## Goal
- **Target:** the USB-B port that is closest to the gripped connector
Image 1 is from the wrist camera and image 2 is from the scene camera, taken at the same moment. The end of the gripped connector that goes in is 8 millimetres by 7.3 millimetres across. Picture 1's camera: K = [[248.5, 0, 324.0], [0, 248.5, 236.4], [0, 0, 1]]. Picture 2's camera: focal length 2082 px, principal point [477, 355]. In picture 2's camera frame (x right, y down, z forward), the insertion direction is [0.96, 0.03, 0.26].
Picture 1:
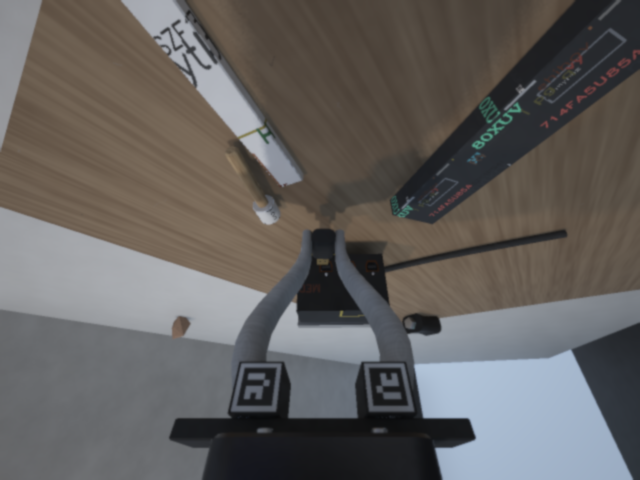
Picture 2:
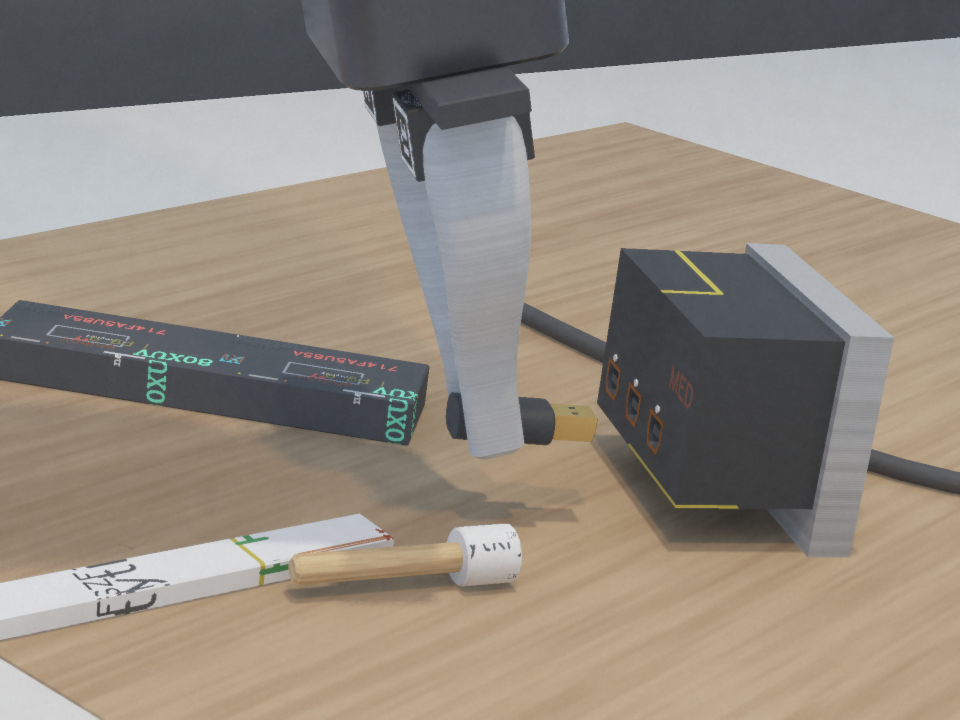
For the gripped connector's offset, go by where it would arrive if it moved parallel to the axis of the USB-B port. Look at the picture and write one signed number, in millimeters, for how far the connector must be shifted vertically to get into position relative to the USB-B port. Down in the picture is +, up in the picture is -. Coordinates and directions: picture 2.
+2 mm
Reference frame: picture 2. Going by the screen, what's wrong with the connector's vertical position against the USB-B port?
It's high
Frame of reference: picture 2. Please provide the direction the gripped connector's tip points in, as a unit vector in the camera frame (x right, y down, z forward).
[0.96, 0.07, 0.25]
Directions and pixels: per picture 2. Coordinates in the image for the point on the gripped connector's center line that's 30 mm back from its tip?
[480, 417]
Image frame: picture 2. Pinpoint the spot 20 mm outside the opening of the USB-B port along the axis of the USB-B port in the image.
[582, 431]
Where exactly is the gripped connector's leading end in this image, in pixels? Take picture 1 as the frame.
[322, 259]
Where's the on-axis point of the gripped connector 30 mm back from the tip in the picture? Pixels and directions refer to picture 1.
[323, 240]
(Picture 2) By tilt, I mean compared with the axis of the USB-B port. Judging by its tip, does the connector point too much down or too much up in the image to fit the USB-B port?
down
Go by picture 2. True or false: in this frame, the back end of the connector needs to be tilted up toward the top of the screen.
False
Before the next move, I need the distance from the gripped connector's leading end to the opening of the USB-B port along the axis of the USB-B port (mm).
19 mm
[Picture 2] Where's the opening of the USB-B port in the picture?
[654, 432]
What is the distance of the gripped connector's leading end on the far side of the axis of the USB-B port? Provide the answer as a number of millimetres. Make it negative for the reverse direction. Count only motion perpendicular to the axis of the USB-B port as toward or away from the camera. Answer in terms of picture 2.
-4
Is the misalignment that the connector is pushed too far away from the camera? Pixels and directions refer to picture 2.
No
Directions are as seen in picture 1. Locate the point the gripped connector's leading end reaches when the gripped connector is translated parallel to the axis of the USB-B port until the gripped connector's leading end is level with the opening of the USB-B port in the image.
[322, 269]
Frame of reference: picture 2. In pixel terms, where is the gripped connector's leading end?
[591, 425]
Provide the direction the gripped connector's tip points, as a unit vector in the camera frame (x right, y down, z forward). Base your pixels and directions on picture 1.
[-0.03, 0.48, 0.88]
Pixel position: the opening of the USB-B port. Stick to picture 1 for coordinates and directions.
[326, 266]
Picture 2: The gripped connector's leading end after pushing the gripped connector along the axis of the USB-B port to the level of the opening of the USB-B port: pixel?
[659, 426]
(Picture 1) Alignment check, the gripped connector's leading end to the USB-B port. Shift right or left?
Right
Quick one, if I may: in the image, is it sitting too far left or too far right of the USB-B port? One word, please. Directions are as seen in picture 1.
left
